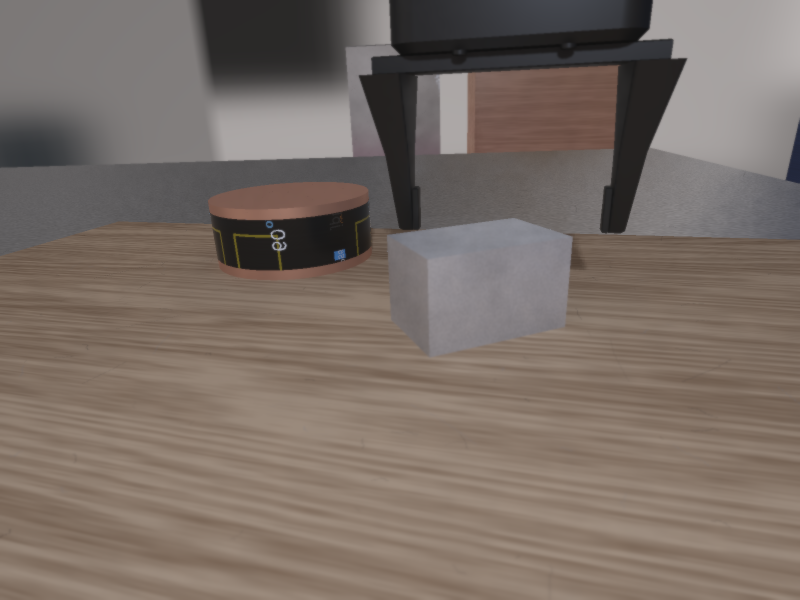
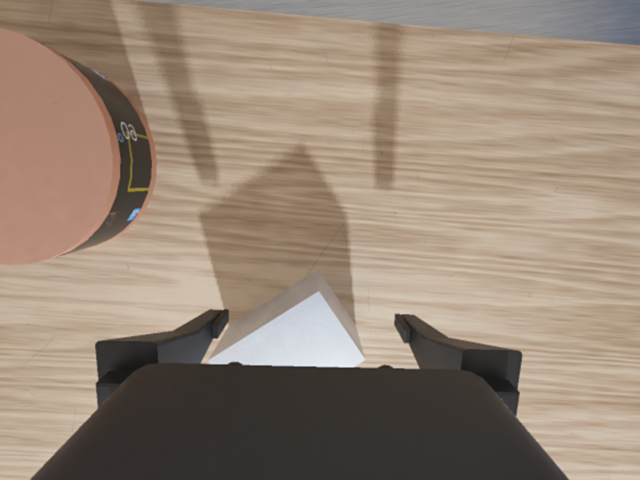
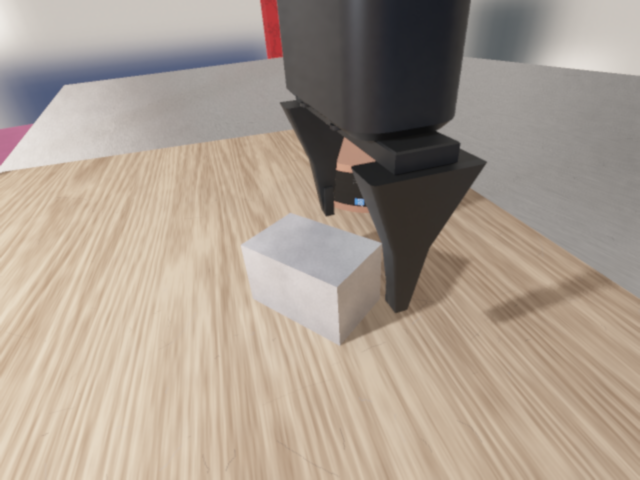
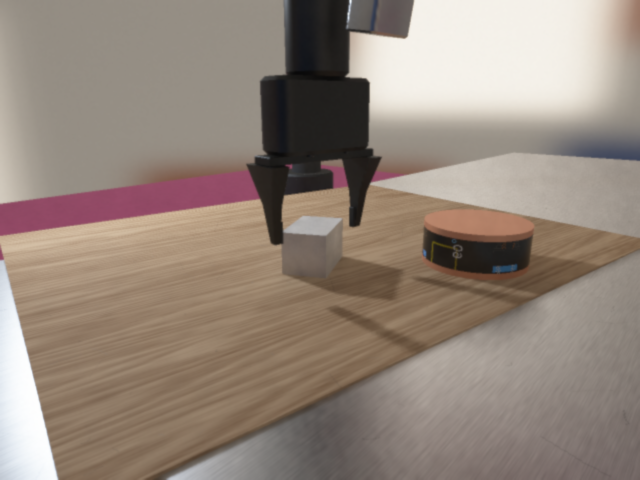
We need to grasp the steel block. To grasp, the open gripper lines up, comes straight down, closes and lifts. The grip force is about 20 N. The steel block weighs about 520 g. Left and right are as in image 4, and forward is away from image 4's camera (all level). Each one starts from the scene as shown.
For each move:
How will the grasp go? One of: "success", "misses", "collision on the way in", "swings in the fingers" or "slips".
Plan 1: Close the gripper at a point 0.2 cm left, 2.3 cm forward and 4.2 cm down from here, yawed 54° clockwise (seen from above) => collision on the way in
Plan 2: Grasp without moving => slips
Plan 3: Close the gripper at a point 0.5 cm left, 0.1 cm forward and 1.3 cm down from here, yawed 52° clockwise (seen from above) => success
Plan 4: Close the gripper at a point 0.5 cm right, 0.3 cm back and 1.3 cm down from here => slips
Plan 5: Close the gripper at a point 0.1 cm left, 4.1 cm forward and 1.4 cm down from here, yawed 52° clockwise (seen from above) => success
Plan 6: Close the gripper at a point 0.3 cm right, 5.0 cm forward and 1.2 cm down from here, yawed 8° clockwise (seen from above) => slips
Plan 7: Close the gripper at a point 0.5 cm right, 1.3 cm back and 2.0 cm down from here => slips
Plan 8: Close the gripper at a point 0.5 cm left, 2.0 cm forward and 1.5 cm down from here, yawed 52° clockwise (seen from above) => success
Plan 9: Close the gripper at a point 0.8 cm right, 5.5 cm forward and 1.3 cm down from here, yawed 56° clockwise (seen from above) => misses
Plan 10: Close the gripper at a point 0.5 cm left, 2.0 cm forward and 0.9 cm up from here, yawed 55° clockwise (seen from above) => misses
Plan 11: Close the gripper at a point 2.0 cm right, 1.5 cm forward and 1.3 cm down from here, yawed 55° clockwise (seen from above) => collision on the way in
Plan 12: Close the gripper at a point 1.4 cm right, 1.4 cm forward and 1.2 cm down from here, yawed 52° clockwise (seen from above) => collision on the way in
